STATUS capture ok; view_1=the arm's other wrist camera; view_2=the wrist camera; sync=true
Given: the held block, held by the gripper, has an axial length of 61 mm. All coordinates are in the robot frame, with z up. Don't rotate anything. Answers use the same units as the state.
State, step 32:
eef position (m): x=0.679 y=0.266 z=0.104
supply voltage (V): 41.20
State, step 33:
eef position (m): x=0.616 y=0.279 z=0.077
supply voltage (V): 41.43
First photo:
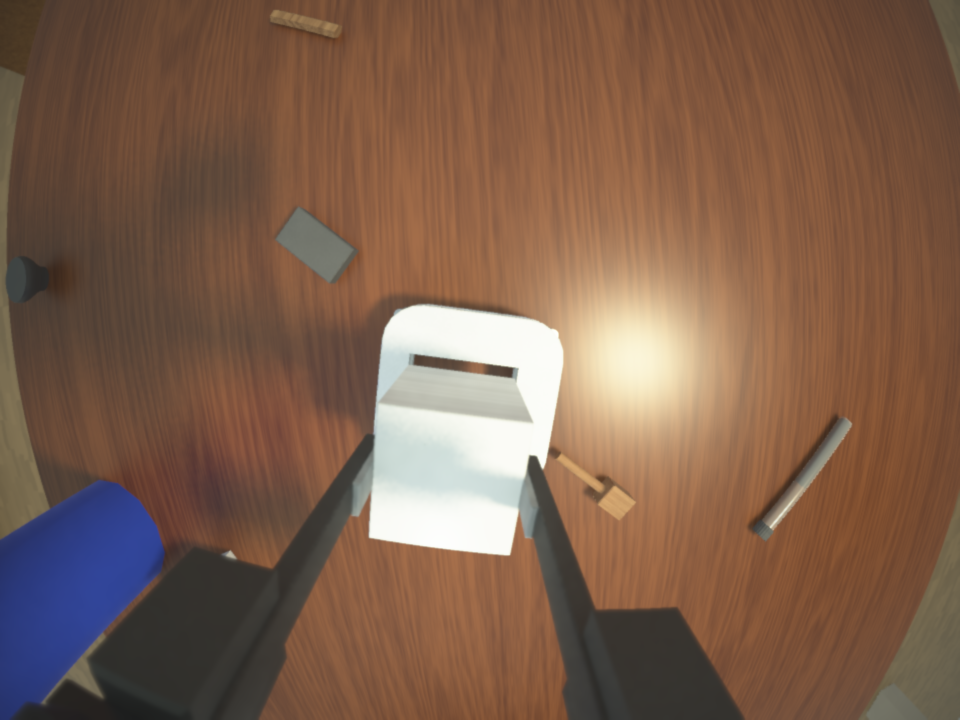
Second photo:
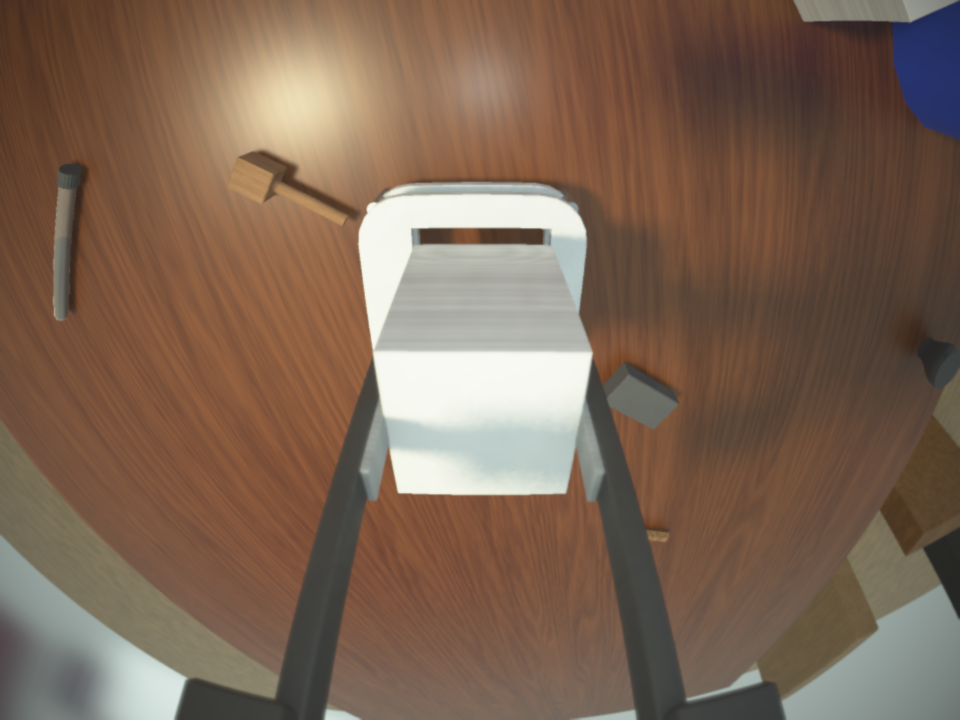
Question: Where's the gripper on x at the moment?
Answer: 0.616 m
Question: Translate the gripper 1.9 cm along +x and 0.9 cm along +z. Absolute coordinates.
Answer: x=0.635 y=0.279 z=0.086
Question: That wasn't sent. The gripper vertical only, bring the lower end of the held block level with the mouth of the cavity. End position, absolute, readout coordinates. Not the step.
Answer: x=0.616 y=0.279 z=0.065
